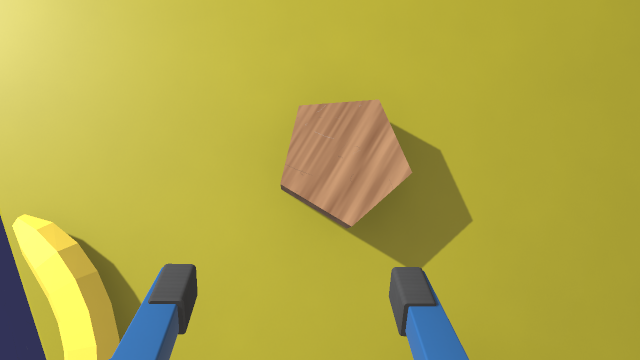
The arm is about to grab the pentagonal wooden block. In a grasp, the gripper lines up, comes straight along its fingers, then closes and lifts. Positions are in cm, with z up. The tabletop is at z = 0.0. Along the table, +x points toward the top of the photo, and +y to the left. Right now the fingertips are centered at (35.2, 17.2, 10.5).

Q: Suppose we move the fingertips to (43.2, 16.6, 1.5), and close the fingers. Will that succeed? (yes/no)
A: no

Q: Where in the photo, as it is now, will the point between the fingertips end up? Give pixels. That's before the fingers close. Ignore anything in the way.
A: (306, 109)

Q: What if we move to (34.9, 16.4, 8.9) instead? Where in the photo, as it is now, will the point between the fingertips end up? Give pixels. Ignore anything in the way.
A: (318, 287)

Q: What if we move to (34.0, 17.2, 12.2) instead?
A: (293, 328)
